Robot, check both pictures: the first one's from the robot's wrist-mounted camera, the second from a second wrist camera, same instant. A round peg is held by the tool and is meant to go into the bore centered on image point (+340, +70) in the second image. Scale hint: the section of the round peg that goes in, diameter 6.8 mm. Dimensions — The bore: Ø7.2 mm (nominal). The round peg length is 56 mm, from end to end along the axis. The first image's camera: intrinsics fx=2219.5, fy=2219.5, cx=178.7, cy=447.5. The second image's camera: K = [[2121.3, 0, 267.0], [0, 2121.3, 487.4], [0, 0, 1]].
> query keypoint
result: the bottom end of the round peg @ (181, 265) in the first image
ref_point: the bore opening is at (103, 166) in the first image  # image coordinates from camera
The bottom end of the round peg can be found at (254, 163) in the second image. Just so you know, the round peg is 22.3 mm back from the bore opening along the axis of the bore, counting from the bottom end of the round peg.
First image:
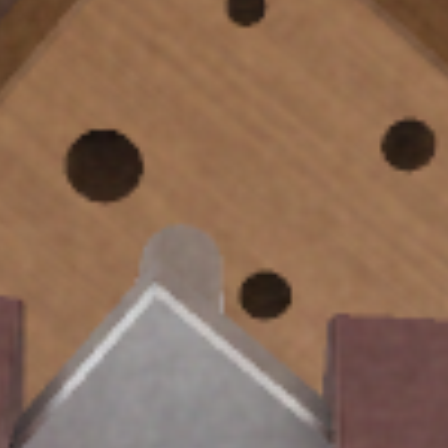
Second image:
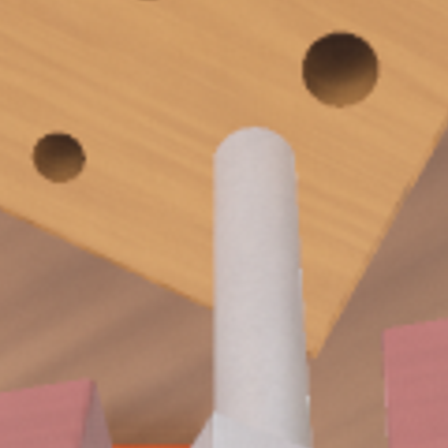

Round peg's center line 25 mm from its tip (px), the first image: (176, 336)
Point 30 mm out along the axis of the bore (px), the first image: (84, 298)
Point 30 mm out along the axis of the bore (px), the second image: (344, 178)
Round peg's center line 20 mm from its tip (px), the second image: (258, 296)
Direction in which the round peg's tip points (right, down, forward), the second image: [-0.02, -0.63, 0.78]
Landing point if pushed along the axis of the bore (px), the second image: (260, 84)
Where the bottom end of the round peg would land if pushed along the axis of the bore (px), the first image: (185, 170)
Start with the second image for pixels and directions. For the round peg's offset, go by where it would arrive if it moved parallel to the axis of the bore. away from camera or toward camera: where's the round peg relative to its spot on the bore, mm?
away from camera, 1.6 mm
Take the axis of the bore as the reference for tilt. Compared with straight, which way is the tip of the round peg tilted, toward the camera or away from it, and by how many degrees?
Toward the camera, 11°
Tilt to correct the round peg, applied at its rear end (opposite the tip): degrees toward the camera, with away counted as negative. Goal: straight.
11°
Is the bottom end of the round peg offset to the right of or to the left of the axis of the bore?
Left
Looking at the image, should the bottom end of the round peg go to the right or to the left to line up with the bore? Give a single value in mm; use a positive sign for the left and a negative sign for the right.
-7.4
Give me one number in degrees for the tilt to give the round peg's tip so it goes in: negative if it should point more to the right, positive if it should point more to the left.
-2°
